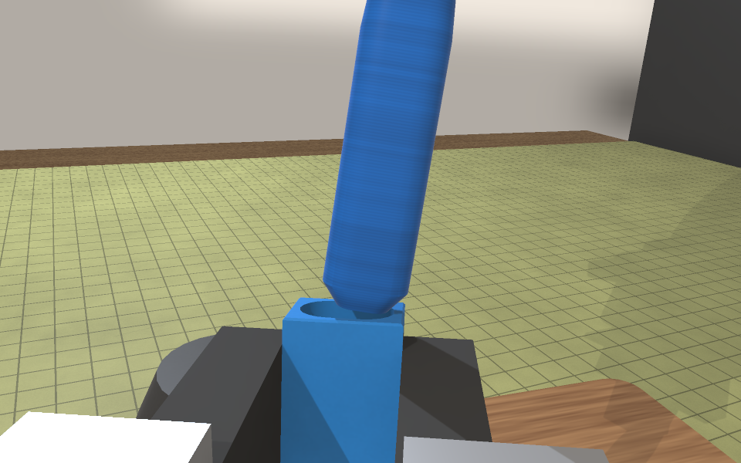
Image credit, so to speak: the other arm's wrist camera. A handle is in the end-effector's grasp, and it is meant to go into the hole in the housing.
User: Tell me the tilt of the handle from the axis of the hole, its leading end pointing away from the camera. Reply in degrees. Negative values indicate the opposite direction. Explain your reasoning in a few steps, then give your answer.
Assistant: If it were straight, the handle would be seen about 75° from end-on
It's seen about 73° from end-on
Its back end leans 75 - 73 = 2° nearer to the camera, so its leading end points further from the camera
=> 2

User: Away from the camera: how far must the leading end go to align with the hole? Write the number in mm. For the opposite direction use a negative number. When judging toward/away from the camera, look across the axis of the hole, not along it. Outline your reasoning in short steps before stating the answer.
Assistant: Leading end at (361, 306), hole at (347, 309)
Gap along the axis ≈ 0.8 mm
Pushed straight in, it lands at (361, 310)
Its miss has a component of 0.8 px nearer to the camera
Scale that way ≈ 1.46 px/mm
Offset = 0.8 / 1.46 = 0.5 mm
=> 0.5

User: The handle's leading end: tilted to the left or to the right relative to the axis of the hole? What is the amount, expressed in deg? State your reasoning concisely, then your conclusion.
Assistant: Leading end at (361, 306)
50 mm back along its center line: (408, 22)
If it were straight, that would be at (371, 20)
The difference has a component of 36.5 px to the right
At about 5.93 px/mm, that's 36.5 / 5.93 = 6.2 mm
Its back end leans asin(6.2 / 50) = 7° that way, so its leading end points to the left
=> 7 degrees left
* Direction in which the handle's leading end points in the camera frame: [-0.16, 0.97, 0.18]
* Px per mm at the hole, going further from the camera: 1.5
